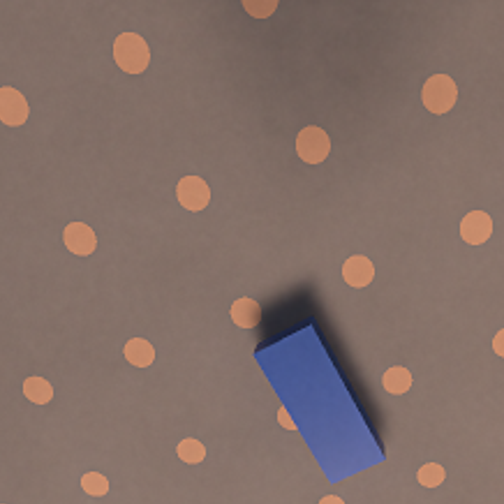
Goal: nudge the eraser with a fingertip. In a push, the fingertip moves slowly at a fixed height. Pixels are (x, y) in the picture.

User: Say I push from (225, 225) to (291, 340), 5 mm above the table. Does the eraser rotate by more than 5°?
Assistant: No.
